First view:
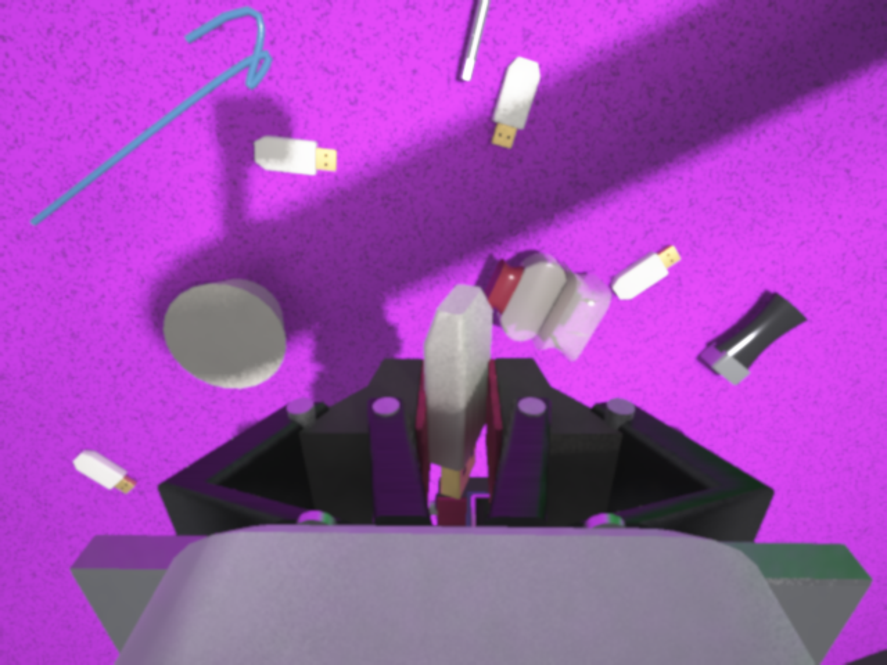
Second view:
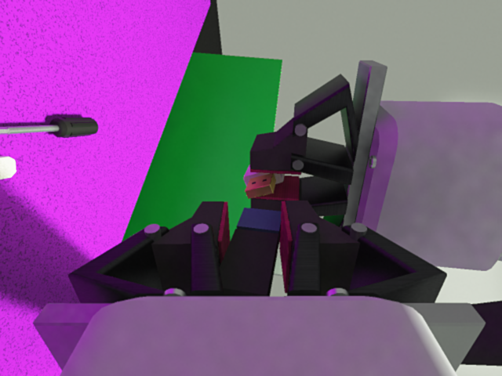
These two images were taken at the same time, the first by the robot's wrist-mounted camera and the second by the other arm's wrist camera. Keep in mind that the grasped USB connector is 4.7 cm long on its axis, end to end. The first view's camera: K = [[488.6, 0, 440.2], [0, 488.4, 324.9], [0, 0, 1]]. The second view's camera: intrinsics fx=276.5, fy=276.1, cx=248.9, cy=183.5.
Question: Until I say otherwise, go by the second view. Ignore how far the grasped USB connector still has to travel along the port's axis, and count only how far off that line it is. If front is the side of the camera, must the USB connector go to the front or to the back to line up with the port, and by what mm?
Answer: To the back, 5.0 mm.
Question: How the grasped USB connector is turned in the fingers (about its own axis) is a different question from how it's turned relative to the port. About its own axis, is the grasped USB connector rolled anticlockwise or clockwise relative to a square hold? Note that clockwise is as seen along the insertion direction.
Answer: Clockwise
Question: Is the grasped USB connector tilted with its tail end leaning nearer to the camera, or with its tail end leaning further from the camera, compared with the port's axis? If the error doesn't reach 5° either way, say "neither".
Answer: neither
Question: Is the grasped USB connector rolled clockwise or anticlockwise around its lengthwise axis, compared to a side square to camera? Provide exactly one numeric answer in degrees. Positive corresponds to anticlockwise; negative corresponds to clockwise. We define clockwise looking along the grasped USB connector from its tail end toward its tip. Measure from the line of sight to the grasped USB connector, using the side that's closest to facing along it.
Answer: -36
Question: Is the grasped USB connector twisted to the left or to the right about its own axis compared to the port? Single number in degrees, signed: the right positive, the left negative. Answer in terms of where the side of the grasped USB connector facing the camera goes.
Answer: -20
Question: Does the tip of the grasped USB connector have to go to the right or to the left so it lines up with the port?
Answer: Right
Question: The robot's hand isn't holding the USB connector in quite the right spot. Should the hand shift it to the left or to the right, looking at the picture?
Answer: It should shift it to the right.
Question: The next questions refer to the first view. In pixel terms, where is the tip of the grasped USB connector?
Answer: [459, 477]
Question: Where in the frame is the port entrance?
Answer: [485, 518]
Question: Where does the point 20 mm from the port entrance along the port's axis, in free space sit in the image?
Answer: [487, 458]
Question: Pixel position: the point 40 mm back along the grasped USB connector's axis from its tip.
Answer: [459, 330]
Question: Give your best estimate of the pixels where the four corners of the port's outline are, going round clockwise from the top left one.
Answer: [474, 496], [493, 497], [497, 541], [476, 541]
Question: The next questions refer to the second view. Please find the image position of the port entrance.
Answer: [263, 217]
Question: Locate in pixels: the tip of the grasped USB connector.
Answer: [258, 192]
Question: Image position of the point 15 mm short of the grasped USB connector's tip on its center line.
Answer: [263, 176]
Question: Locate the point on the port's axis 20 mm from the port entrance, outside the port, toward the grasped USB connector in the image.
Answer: [270, 193]
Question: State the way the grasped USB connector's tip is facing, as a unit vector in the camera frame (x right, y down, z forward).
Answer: [-0.19, 0.47, -0.86]
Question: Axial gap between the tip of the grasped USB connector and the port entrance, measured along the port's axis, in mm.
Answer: 9.8 mm
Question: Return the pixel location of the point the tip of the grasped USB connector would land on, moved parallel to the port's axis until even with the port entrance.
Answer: [254, 204]
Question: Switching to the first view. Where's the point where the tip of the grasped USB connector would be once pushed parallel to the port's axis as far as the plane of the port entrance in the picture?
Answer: [459, 505]
